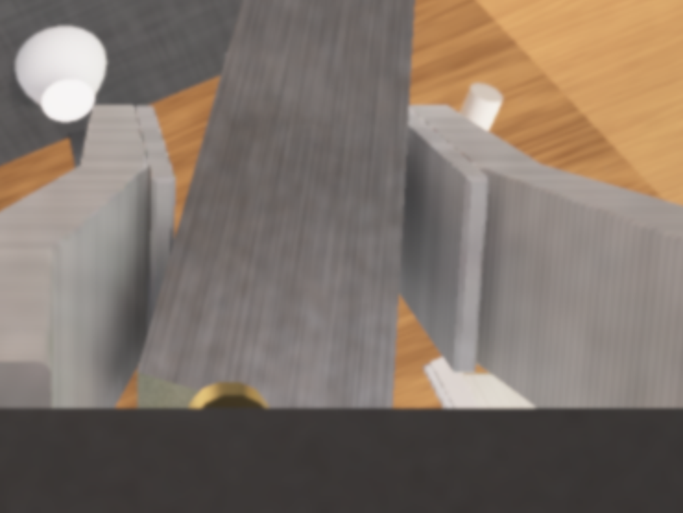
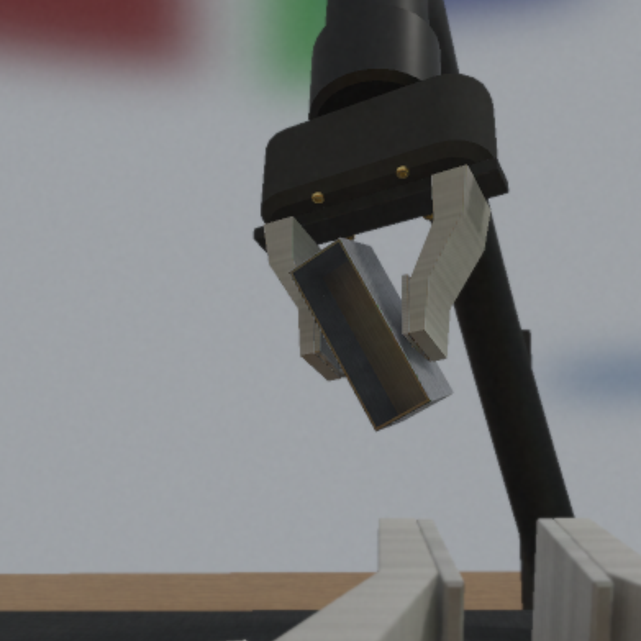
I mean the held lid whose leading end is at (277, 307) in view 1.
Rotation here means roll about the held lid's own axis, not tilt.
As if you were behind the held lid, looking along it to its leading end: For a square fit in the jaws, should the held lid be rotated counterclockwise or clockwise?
counterclockwise

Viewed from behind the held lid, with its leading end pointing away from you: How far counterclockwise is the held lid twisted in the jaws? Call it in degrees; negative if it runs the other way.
-19

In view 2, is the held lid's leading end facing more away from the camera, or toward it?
toward

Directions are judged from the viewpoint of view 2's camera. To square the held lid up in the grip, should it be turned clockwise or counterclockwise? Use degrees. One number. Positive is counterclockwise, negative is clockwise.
-19
